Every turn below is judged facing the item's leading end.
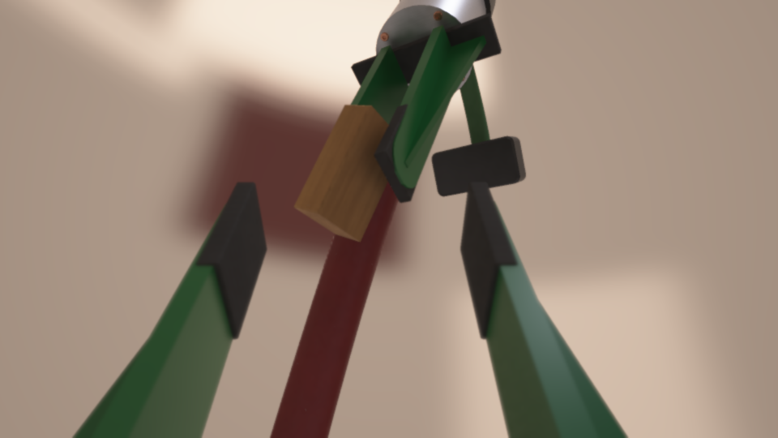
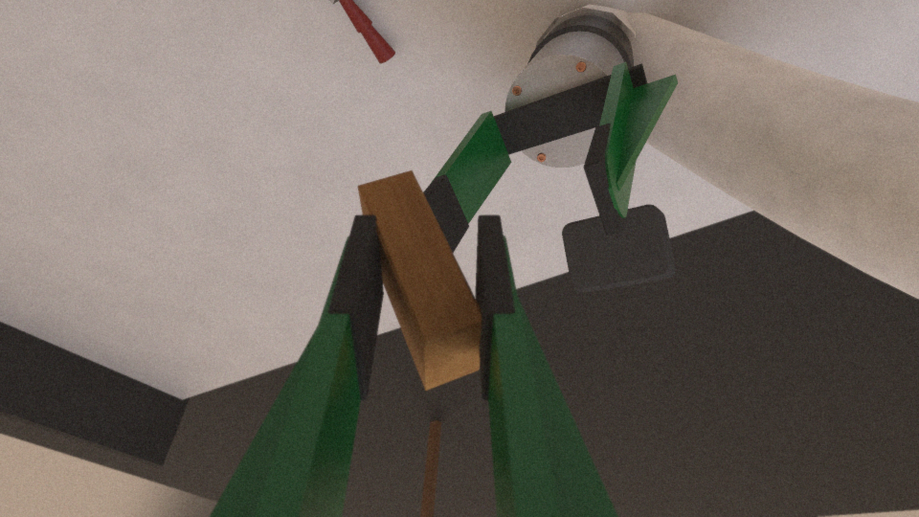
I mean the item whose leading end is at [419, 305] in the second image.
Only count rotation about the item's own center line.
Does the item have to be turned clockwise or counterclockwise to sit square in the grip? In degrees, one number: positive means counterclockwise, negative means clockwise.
22
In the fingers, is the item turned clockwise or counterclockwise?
clockwise
